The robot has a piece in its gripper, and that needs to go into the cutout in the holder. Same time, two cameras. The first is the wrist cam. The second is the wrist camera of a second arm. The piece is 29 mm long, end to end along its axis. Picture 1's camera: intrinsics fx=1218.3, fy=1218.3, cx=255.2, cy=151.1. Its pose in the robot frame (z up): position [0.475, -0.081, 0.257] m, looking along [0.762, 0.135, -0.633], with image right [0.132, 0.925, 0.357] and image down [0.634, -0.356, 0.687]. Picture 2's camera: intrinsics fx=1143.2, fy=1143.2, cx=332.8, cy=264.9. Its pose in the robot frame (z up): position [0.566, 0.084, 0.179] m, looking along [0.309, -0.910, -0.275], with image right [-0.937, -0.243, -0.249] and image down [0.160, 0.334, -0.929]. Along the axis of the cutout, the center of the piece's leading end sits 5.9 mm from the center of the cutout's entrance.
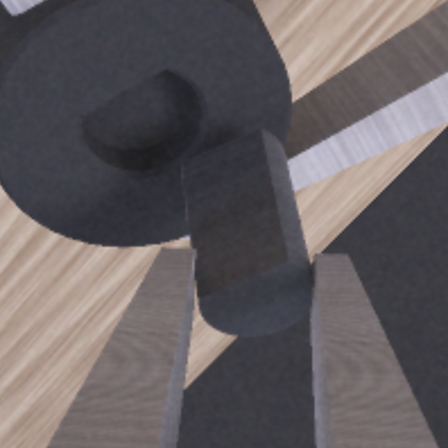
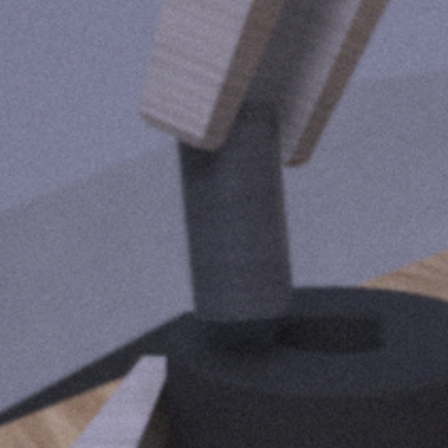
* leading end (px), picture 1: (233, 164)
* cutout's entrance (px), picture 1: (143, 123)
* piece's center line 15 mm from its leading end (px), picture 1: (245, 231)
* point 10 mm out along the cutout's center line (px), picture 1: (153, 158)
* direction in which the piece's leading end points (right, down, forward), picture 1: [-0.14, -0.67, 0.73]
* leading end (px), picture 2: (255, 310)
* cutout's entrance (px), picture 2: (338, 330)
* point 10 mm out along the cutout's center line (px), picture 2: (338, 265)
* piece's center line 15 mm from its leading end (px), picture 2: (245, 204)
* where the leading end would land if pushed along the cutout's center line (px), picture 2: (256, 350)
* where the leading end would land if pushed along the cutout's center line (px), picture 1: (225, 145)

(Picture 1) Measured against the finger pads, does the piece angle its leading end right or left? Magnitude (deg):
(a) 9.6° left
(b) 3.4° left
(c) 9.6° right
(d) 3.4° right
a

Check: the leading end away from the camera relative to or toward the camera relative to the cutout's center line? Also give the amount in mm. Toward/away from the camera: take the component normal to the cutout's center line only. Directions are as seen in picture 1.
9.2 mm away

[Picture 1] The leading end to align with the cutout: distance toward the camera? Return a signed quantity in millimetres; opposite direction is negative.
9.2

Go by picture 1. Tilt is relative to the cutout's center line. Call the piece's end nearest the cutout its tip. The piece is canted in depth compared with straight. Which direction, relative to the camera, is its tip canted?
Toward the camera

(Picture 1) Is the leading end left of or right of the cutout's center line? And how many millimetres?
11.7 mm right

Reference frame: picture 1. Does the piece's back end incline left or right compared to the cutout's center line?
left

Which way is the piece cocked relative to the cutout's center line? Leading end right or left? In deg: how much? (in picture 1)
7.0° right

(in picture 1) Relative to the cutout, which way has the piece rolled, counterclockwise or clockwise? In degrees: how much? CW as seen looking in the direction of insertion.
1.4° clockwise

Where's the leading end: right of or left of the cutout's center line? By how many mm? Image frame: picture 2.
11.9 mm left

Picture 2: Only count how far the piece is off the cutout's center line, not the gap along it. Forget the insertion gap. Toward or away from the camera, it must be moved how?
Away from the camera

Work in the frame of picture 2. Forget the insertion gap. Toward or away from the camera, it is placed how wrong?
Too much toward the camera
